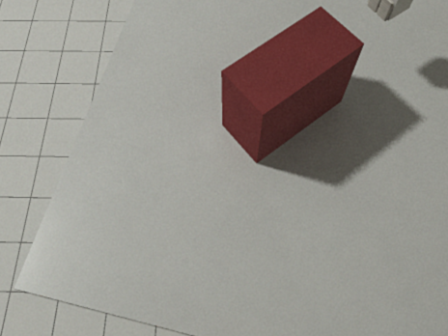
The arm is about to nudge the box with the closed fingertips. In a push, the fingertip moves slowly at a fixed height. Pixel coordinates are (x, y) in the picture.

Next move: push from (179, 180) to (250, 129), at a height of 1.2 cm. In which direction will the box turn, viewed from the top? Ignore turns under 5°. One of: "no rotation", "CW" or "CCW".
no rotation
